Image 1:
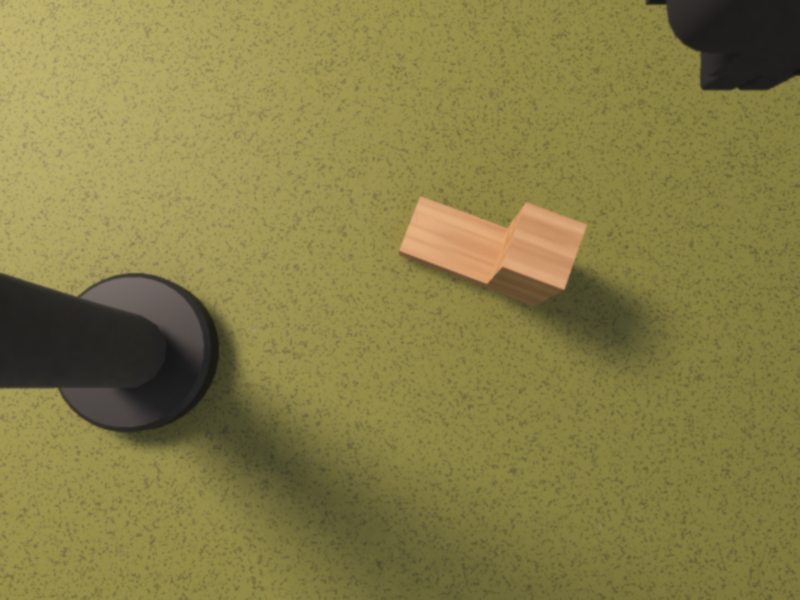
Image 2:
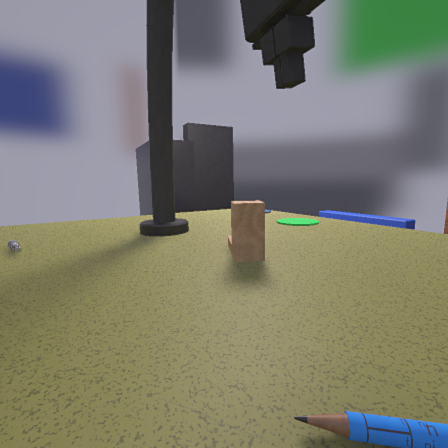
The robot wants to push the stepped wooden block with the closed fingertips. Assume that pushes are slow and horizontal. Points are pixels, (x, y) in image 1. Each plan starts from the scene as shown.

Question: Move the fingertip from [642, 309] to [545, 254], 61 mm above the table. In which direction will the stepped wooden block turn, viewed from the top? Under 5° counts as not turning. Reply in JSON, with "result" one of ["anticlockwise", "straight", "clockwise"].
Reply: {"result": "straight"}

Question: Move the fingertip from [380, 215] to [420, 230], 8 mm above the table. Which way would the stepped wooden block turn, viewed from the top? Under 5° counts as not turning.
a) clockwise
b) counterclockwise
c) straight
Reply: c

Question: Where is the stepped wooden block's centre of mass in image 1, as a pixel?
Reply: [510, 254]
